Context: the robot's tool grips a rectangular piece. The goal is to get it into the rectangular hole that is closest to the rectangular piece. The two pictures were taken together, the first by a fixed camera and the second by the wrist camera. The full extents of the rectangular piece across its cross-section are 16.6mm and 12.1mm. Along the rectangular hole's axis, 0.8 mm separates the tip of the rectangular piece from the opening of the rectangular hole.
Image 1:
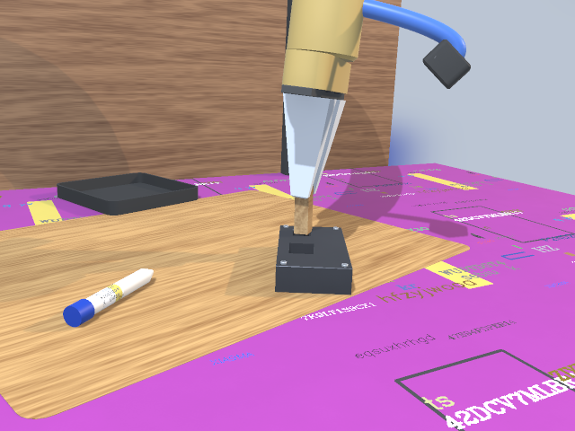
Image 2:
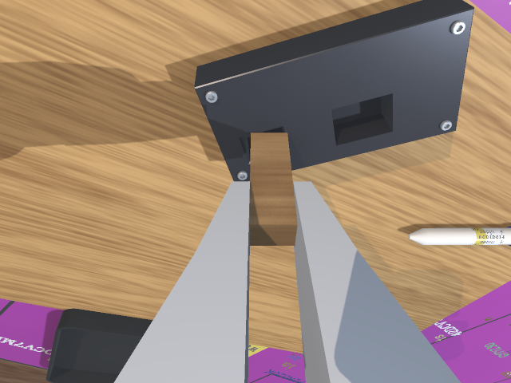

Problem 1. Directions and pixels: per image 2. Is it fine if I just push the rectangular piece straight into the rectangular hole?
Not yet. Swing the rectangular piece's tail end 4° right, pivoting on its tip. Twist it 15° counterclockwise, as seen from its tail end. Move the rectangular piece 1.8 mm left and 1.6 mm to the far side. Then slide it straight in.
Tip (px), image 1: [302, 232]
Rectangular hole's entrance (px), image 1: [301, 232]
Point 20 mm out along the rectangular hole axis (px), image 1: [302, 210]
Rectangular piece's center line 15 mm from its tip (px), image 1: [303, 215]
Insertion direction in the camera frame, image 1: [-0.03, 0.97, 0.25]
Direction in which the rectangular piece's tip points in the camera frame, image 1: [-0.03, 0.98, 0.19]
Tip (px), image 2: [268, 143]
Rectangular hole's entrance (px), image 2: [265, 145]
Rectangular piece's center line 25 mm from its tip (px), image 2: [270, 180]
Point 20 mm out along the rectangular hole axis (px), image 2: [269, 173]
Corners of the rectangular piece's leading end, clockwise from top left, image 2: [250, 132], [287, 132], [285, 153], [251, 153]
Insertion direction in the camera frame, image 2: [-0.06, -0.68, 0.73]
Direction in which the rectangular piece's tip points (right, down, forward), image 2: [0.00, -0.70, 0.71]
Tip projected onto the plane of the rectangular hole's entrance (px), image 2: [268, 142]
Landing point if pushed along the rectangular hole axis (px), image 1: [302, 233]
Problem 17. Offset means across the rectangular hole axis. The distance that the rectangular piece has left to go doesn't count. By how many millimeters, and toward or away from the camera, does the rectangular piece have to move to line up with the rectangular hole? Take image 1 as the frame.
1.9 mm away from the camera.
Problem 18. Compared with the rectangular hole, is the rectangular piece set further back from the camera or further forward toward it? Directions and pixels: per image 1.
Further forward
